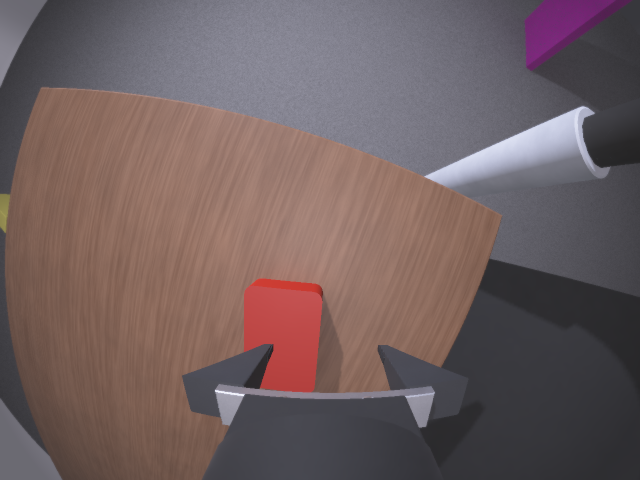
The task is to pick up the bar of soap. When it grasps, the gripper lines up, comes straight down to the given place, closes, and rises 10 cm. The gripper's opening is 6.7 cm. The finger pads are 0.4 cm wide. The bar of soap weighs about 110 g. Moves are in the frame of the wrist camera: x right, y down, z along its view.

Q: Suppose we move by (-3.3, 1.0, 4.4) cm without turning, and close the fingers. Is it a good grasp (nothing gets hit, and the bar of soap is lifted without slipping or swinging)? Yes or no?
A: Yes

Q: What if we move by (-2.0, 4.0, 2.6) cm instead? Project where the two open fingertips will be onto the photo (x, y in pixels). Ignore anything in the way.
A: (256, 377) and (341, 381)

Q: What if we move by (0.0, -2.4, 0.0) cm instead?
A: (272, 311) and (379, 312)

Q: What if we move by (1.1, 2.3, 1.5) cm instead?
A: (294, 367) and (386, 366)

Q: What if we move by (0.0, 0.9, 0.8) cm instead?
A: (276, 353) and (374, 354)

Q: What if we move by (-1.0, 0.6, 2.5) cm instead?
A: (265, 340) and (356, 342)

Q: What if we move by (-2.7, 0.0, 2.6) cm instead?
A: (243, 331) and (333, 335)

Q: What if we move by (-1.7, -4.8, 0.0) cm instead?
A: (244, 273) and (353, 275)
